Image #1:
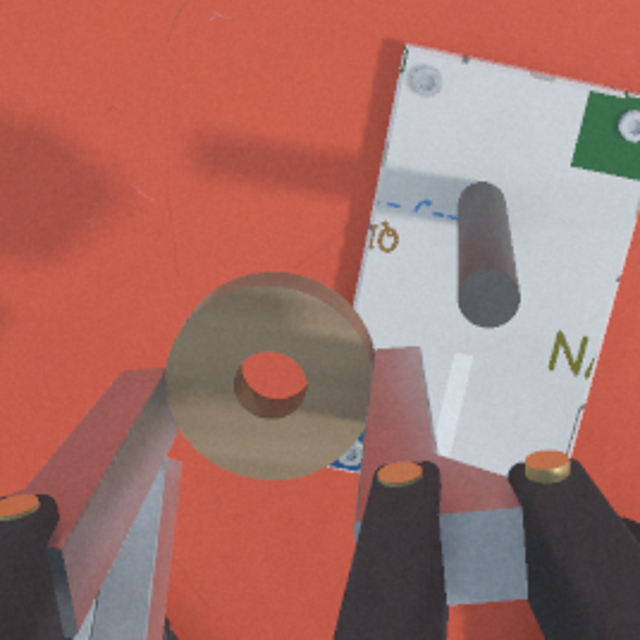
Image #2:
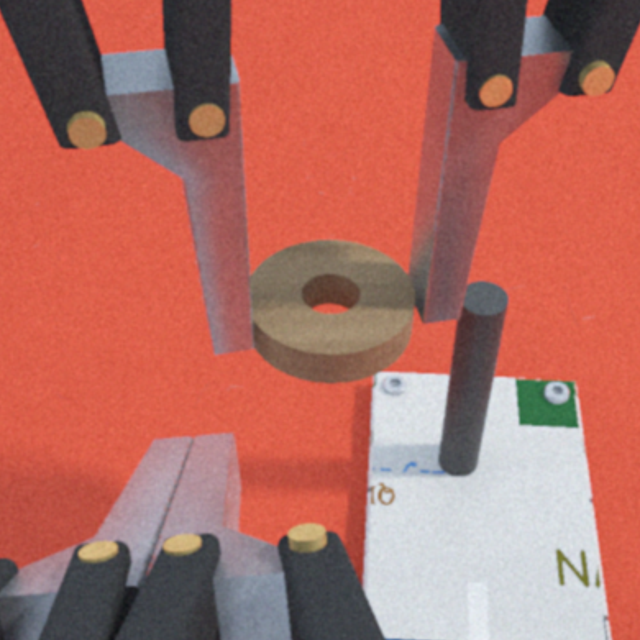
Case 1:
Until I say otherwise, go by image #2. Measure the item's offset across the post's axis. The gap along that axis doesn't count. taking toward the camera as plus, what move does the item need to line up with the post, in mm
-16.0 mm

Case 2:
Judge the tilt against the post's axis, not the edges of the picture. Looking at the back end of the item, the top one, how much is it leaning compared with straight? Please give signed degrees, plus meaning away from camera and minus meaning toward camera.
+2°

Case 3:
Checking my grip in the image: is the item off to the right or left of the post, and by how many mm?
Left, 28.0 mm
